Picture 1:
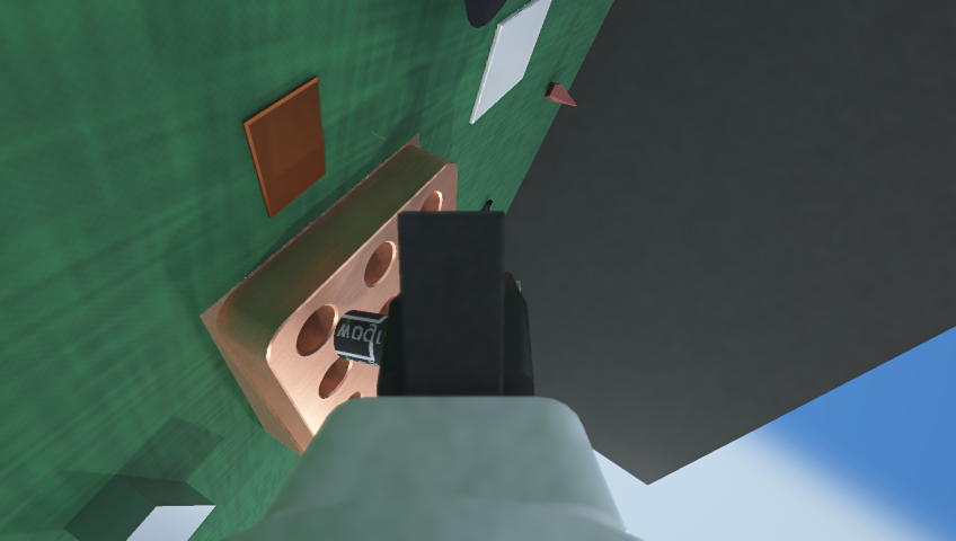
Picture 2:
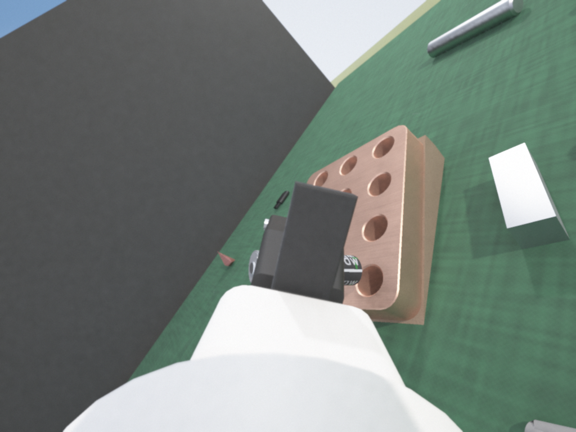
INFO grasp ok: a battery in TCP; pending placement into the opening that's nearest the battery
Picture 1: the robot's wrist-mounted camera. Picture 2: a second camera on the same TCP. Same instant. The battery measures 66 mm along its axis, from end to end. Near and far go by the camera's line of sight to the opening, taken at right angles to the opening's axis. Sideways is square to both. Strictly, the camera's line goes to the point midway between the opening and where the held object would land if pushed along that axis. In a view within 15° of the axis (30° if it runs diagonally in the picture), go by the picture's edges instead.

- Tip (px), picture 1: (350, 334)
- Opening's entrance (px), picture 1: (318, 330)
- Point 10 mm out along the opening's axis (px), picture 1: (340, 342)
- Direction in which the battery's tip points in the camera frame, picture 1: [-0.91, -0.09, 0.41]
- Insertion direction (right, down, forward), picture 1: [-0.87, -0.41, 0.26]
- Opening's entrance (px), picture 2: (368, 280)
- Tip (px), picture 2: (352, 270)
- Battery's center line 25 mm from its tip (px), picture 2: (318, 269)
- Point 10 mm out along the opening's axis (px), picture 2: (358, 274)
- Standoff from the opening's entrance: 0.0089 m
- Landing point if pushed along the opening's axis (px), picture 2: (361, 275)
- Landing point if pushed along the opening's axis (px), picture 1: (331, 323)
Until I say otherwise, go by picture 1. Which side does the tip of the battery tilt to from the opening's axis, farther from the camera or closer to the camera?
Farther
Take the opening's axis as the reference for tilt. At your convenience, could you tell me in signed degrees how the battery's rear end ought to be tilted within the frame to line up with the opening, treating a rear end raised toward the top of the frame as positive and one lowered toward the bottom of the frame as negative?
-14.6°
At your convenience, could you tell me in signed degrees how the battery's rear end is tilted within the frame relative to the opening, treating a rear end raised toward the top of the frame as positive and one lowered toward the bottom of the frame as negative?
+14.6°
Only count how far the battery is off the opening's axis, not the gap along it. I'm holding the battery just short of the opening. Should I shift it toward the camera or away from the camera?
I should shift it toward the camera.
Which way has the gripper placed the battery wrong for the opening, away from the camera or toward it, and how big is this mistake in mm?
Away from the camera, 5.4 mm.
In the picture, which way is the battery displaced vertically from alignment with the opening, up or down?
Up
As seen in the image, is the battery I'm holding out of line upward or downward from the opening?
upward
